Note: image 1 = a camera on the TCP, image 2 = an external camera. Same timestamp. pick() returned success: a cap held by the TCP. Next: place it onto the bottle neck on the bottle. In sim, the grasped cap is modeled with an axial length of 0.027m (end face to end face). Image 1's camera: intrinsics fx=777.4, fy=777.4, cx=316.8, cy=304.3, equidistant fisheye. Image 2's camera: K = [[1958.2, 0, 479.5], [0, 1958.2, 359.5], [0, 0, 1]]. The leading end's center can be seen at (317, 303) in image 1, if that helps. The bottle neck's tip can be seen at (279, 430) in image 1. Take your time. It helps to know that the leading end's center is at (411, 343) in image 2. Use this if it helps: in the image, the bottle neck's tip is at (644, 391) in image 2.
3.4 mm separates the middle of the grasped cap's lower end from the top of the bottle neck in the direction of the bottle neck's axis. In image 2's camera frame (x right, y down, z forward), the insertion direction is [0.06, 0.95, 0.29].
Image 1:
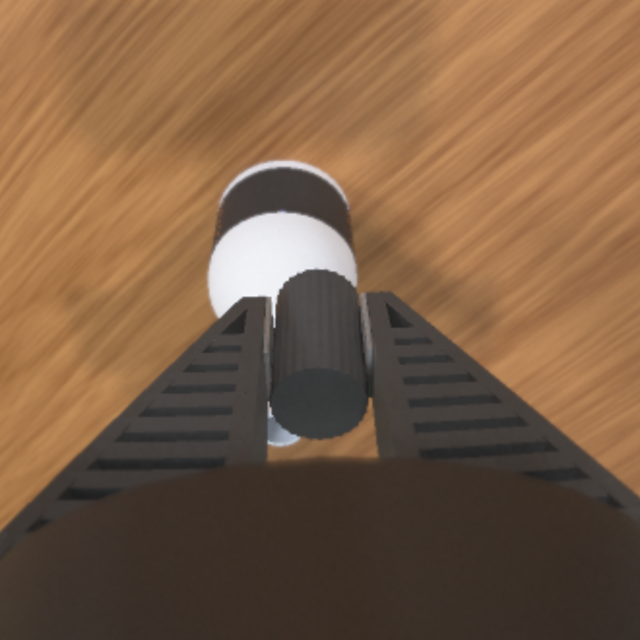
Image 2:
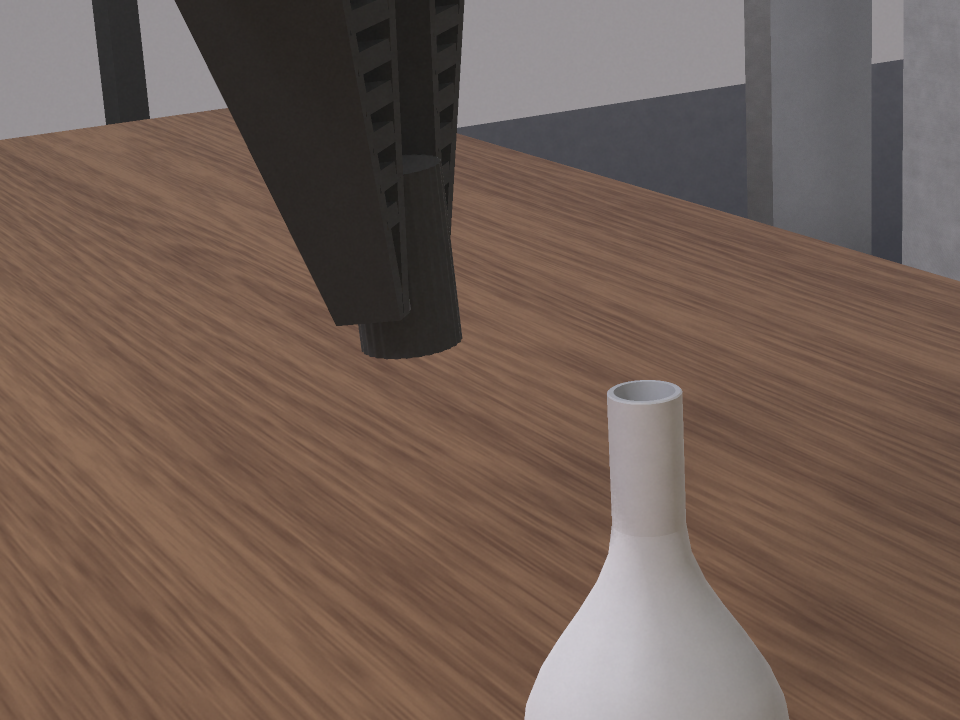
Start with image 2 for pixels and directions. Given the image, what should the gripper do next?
Tilt the cap's rear end 3 degrees right, pivoting on its leading end. Move the cap 33.1 mm right and 17.9 mm toward the camera. Then push it straight on.
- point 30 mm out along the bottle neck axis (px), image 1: (278, 545)
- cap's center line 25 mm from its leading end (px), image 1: (319, 396)
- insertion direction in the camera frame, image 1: [-0.02, -0.61, 0.79]
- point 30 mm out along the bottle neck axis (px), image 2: (637, 180)
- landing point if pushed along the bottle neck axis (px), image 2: (413, 365)
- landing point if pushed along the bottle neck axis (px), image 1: (317, 292)
